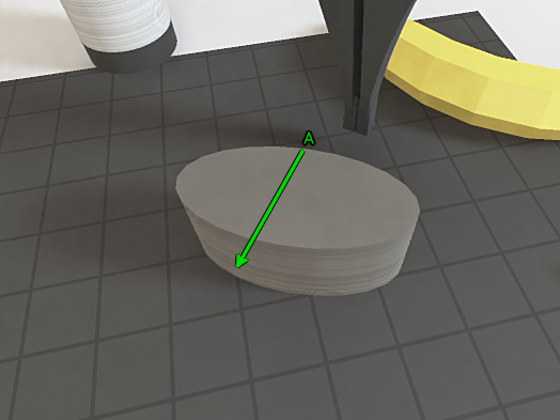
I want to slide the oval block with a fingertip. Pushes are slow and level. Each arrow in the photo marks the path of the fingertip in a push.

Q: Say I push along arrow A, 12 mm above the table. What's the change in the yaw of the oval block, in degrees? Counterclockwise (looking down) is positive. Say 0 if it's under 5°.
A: 51
